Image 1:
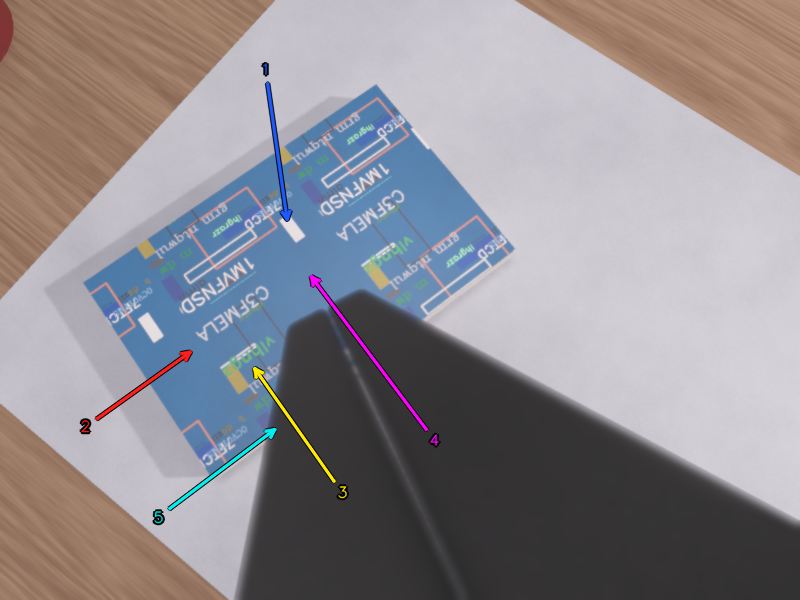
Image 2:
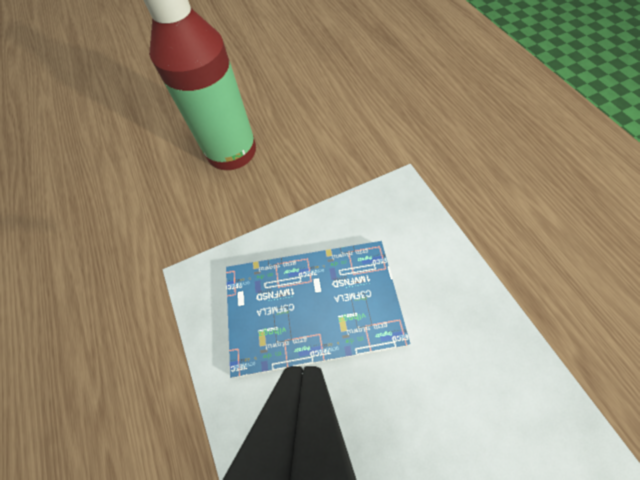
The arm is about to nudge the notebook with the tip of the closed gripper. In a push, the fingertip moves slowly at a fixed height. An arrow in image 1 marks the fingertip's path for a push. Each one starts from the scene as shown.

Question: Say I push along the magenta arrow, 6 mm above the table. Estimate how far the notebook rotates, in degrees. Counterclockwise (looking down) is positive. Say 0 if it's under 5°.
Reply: 0

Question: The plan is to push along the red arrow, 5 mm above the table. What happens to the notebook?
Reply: It slides along with almost no turn.
